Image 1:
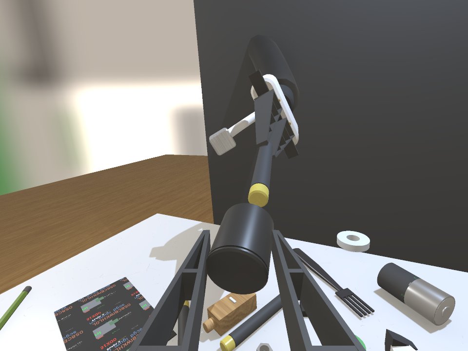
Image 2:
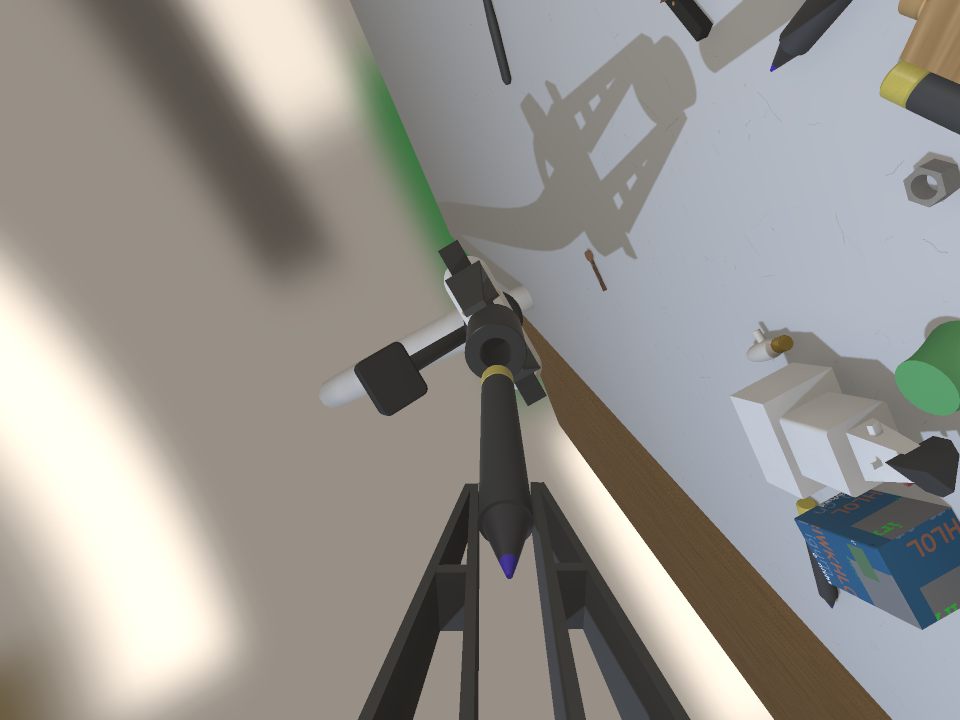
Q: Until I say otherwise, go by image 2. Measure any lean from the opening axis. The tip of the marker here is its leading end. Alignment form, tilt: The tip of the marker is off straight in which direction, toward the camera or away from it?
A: The tip is off straight by 2.5° away from the camera.
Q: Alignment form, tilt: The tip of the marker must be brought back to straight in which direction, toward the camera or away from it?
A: The tip must be brought back 2.5° toward the camera.
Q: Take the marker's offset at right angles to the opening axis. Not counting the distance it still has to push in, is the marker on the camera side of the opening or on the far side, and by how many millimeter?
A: On the far side, 3 mm.
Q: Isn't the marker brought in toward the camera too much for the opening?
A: No
